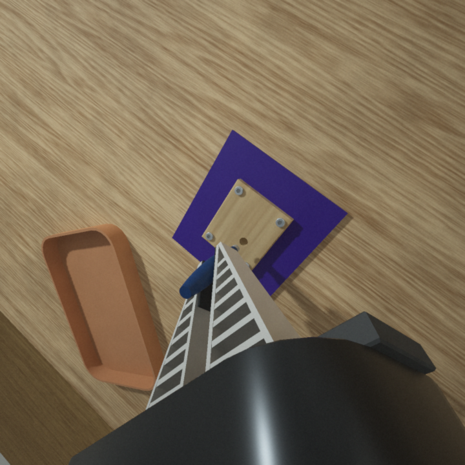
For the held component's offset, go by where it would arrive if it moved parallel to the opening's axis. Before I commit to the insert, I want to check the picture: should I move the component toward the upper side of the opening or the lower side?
Move it toward the upper side in the picture.
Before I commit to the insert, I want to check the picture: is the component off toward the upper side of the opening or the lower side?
It's off toward the lower side in the picture.
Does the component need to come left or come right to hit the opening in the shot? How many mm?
Right, 1.8 mm
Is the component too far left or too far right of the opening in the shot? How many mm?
Left, 1.8 mm
